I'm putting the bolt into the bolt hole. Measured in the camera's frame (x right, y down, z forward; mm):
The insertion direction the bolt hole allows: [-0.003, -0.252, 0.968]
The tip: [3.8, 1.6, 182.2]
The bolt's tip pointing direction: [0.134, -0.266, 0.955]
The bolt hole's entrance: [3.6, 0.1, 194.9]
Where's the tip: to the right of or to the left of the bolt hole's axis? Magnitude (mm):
0 mm
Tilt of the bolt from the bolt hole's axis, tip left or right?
right
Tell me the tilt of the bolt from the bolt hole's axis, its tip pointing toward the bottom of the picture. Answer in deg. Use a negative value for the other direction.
-1
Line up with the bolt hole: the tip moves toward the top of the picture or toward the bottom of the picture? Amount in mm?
down, 2 mm
